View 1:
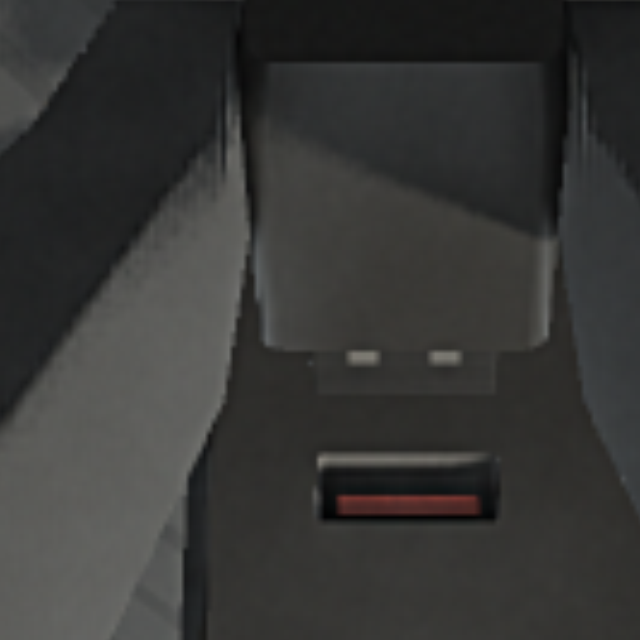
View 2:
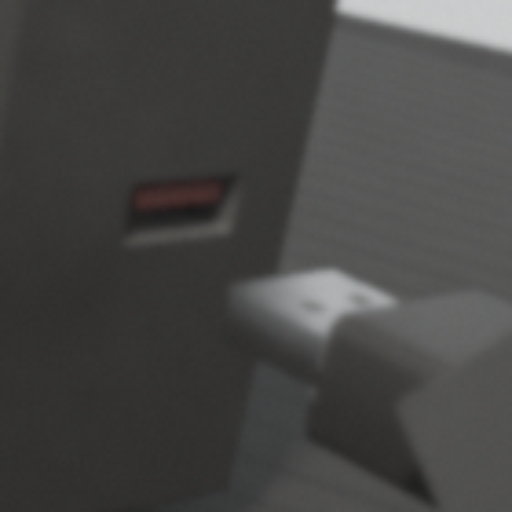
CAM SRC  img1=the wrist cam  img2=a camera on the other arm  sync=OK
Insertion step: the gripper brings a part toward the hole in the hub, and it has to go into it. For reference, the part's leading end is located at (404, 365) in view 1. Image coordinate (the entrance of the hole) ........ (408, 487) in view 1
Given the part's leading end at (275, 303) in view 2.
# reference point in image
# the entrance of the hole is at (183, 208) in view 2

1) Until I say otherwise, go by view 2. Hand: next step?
Shift the part 0.003 m toward the top of the picture and 0.002 m to the near side. Then guide it straight in.
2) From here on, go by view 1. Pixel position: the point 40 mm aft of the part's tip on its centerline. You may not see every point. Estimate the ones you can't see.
(404, 43)
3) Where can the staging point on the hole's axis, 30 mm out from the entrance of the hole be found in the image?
(408, 284)
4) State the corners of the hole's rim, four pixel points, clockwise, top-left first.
(317, 453), (499, 453), (500, 522), (315, 522)
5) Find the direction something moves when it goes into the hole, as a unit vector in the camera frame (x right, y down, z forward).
[0.00, 0.56, 0.83]
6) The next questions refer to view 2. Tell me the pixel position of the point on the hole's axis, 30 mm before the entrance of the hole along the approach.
(471, 348)
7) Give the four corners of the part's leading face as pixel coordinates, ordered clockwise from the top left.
(228, 283), (333, 269), (320, 322), (216, 338)
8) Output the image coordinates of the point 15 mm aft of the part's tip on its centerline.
(421, 377)
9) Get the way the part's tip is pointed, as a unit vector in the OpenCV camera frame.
[-0.65, -0.43, 0.63]
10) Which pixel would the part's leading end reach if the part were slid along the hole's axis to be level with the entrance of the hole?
(176, 253)
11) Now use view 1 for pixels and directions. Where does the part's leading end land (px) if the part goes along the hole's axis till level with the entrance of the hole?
(404, 437)
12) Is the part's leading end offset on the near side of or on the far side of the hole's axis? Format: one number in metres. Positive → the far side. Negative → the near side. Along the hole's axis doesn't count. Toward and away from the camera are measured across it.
0.004
